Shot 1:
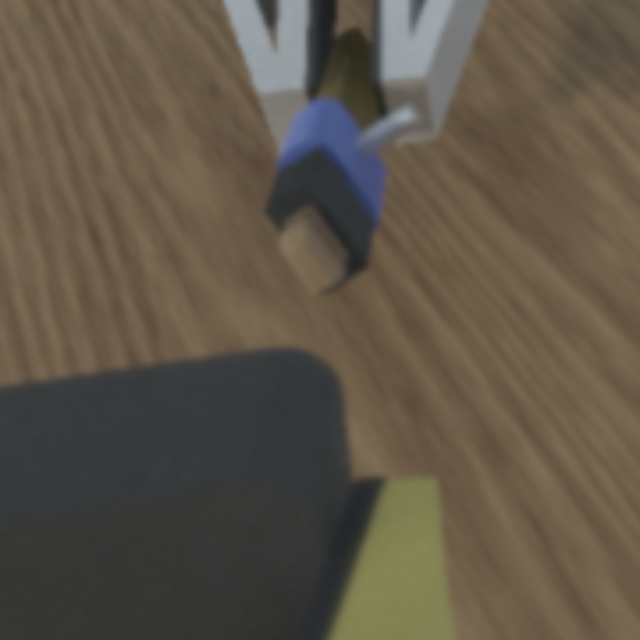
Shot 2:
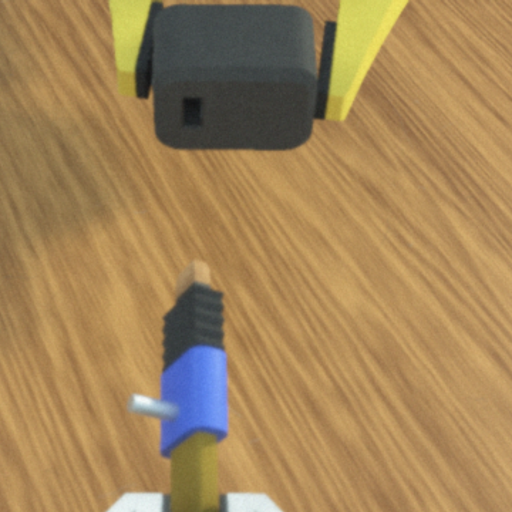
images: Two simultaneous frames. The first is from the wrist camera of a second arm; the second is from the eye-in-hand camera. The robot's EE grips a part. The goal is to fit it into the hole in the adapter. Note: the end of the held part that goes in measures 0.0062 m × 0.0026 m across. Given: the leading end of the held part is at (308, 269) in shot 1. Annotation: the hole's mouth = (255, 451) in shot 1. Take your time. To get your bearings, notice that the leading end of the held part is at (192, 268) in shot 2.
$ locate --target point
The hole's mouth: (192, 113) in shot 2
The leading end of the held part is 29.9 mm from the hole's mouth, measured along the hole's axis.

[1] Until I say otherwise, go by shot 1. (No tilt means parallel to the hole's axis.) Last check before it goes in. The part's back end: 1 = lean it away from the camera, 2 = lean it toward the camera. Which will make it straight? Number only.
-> 2
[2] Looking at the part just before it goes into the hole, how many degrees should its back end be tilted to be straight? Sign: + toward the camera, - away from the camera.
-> +2.7°
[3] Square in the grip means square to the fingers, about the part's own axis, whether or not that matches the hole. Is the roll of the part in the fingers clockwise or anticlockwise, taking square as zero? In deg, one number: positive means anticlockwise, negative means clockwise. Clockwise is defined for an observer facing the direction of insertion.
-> -28.4
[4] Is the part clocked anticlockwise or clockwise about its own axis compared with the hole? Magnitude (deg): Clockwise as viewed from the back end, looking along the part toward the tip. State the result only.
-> 28.3° clockwise
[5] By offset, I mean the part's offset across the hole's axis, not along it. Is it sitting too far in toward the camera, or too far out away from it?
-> Too far out away from it
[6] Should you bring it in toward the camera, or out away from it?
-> In toward the camera
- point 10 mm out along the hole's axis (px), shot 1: (275, 371)
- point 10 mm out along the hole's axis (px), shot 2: (192, 159)
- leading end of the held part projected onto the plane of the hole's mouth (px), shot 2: (192, 122)
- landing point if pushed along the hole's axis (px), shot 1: (258, 479)
